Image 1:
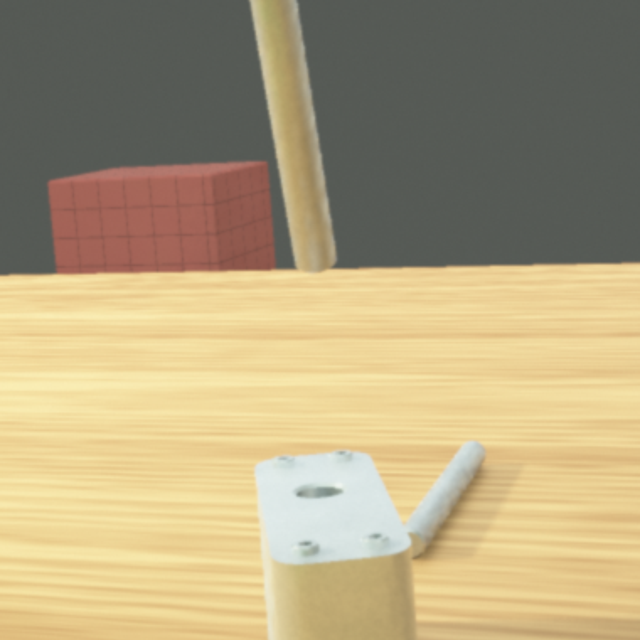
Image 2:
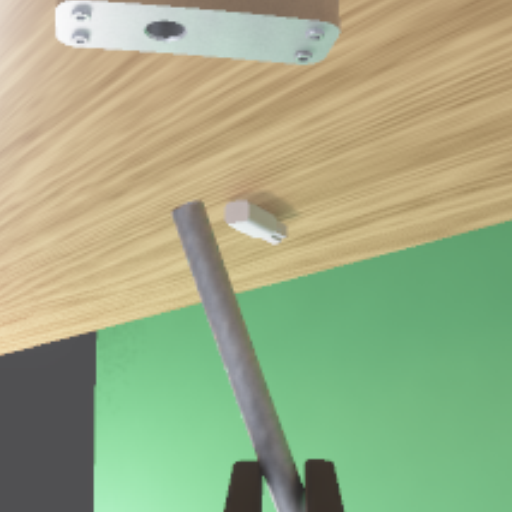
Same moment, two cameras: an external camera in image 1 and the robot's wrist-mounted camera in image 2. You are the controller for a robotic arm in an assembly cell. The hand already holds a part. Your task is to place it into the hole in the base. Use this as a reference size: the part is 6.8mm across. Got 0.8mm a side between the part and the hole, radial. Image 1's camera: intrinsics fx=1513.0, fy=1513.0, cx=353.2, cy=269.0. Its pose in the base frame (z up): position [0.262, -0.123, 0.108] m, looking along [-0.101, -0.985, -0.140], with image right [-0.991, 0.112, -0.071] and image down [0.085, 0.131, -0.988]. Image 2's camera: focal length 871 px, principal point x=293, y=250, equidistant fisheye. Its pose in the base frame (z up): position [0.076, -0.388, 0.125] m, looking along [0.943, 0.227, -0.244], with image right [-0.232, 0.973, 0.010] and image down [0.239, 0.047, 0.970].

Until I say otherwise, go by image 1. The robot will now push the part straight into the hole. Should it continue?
No. Swing the part's tail end 4° right and 21° farther from the camera, pivoting on its tip. Shift the part 2.3 mm left and 5.5 mm farther from the camera. Then push it straight in.
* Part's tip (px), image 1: x=316, y=264
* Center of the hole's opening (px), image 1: x=319, y=490
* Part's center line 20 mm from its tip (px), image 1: x=298, y=156
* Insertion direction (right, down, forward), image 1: [0.07, 0.99, 0.14]
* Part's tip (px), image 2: x=186, y=205
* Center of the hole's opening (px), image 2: x=165, y=31
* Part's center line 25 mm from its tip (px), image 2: x=227, y=322
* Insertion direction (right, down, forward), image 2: [-0.01, -0.97, 0.24]
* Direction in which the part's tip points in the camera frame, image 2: [-0.33, -0.94, 0.05]
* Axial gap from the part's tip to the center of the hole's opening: 40.0 mm
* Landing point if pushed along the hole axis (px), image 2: x=192, y=29
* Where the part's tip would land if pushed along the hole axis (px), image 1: x=334, y=498
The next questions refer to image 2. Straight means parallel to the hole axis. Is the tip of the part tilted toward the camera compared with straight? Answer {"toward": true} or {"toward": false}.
{"toward": true}
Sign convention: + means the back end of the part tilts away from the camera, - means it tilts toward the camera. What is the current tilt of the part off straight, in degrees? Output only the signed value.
+8
